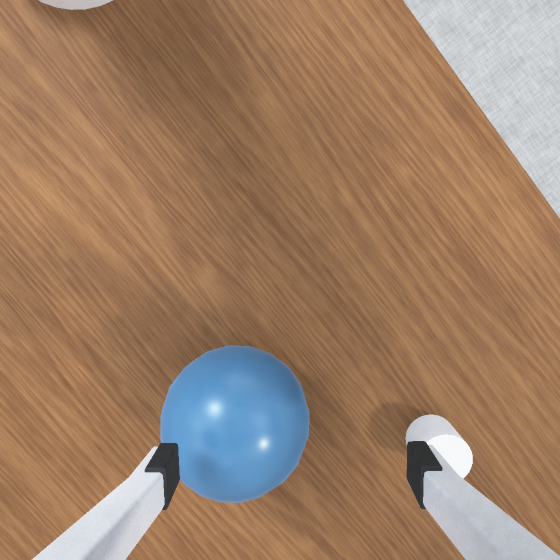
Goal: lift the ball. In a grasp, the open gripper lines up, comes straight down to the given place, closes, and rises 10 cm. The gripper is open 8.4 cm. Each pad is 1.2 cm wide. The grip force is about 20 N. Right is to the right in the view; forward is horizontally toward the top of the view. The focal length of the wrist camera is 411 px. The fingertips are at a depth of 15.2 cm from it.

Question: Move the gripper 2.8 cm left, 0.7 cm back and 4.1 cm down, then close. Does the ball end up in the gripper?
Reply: Yes

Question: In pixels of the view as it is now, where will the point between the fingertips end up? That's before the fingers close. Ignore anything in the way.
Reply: [231, 425]

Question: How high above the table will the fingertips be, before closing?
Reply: 4.4 cm
